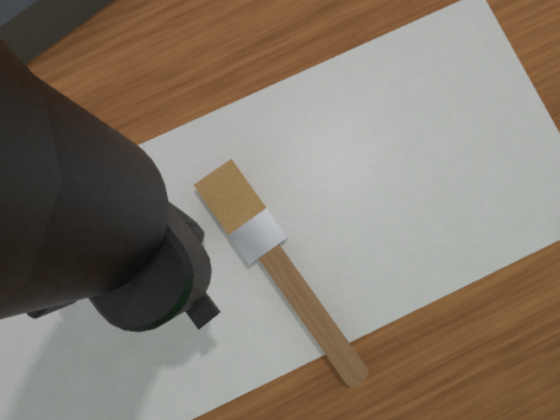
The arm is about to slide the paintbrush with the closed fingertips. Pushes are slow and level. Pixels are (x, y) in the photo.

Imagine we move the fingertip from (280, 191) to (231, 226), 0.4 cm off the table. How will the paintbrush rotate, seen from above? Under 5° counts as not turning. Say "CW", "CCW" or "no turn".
CCW
